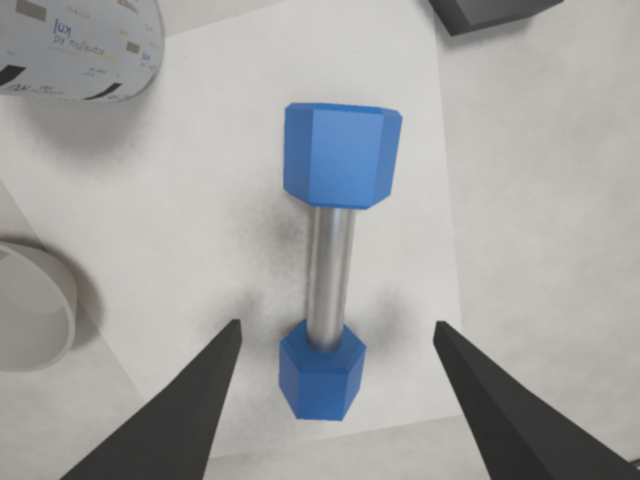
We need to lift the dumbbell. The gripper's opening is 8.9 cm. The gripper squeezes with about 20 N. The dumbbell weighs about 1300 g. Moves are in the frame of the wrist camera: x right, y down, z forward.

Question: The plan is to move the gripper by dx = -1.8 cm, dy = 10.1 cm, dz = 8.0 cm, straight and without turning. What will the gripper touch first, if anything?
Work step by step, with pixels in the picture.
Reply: Path of the gripper's tip: (338, 330) to (307, 436)
Height above the table: 7.7 cm to 4.1 cm
Nothing is in the way.
Answer: Nothing
